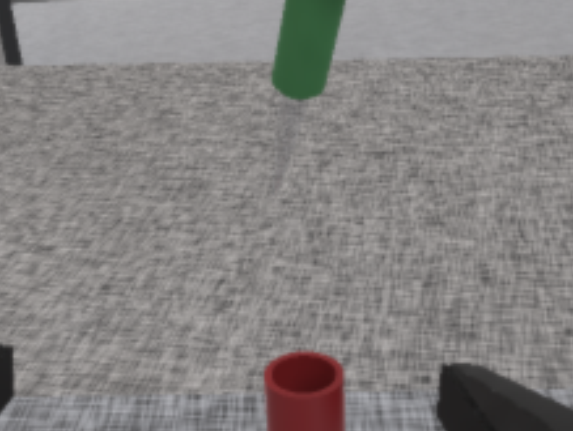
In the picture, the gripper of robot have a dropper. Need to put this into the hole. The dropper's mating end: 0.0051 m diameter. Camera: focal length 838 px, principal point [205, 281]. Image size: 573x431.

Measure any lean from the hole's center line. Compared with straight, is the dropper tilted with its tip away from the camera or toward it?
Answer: It's tilted with its tip away from the camera.
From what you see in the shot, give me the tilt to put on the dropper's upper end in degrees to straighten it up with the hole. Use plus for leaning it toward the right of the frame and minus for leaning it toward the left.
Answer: -11°
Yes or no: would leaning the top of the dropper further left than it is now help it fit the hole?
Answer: yes
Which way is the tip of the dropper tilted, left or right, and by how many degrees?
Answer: Left, 11 degrees
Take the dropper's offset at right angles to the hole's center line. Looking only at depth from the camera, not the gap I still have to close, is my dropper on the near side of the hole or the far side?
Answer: It's on the far side.
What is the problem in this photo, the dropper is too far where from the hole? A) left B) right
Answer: A
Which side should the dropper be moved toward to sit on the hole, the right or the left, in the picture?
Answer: right
